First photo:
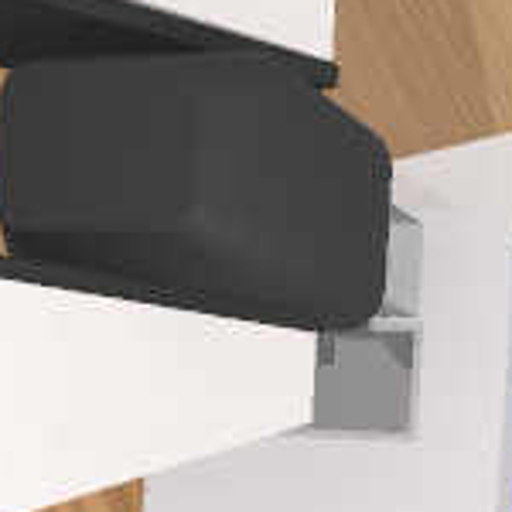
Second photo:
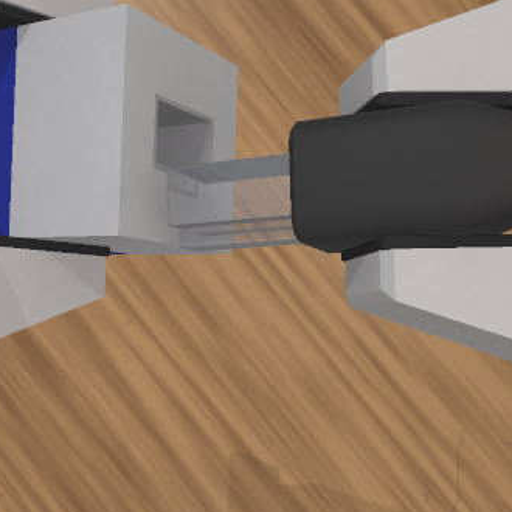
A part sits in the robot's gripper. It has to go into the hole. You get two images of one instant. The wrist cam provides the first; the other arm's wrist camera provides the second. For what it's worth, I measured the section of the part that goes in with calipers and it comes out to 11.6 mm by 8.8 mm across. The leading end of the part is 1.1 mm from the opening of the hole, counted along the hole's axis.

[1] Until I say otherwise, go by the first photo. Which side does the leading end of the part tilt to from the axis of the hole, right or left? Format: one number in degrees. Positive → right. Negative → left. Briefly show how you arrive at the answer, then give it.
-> Leading end at (345, 270)
30 mm back along its center line: (163, 179)
If it were straight, that would be at (239, 142)
The difference has a component of 78.0 px left
At about 17.45 px/mm, that's 78.0 / 17.45 = 4.5 mm
Its tail end leans asin(4.5 / 30) = 9° that way, so its leading end points right
=> 9

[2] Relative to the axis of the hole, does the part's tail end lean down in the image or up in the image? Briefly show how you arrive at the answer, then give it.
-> Leading end at (345, 270)
30 mm back along its center line: (163, 179)
If it were straight, that would be at (239, 142)
The difference has a component of 31.8 px down in the image
At about 17.58 px/mm, that's 31.8 / 17.58 = 1.8 mm
Its tail end leans asin(1.8 / 30) = 3° that way, so its leading end points up in the image
=> Down

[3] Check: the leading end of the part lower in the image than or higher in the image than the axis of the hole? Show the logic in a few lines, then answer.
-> Leading end at (345, 270), hole at (327, 379)
Gap along the axis ≈ 1.1 mm
Pushed straight in, it lands at (348, 273)
Its miss has a component of 104.6 px up in the image
Scale that way ≈ 13.64 px/mm
Offset = 104.6 / 13.64 = 7.7 mm
=> Higher

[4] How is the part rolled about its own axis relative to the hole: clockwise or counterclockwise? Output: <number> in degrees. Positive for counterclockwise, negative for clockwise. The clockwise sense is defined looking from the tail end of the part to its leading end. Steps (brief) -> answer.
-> Across its leading end, its midline runs from (341, 331) to (348, 209)
Matched to the hole, that would run from (341, 331) to (348, 209)
So it's rolled about 0°
=> 0
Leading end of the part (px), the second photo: (186, 203)
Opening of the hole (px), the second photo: (184, 141)
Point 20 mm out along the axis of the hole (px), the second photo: (342, 126)
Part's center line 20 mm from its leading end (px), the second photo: (354, 187)
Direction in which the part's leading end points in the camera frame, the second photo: [-0.91, 0.04, 0.42]
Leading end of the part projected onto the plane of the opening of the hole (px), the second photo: (178, 204)
